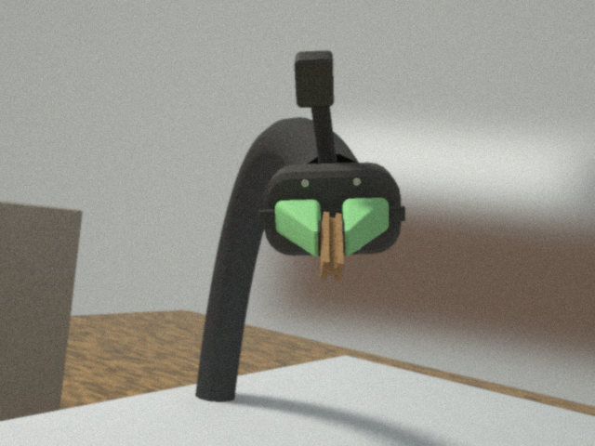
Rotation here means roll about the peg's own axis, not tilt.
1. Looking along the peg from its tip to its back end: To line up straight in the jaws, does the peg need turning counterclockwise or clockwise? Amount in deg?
9 degrees counterclockwise

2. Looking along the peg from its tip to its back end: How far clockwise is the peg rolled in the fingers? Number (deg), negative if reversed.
9

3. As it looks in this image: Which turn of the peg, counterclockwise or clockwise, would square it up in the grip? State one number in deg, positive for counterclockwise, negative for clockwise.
9

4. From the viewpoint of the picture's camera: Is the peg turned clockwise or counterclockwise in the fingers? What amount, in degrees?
9 degrees clockwise
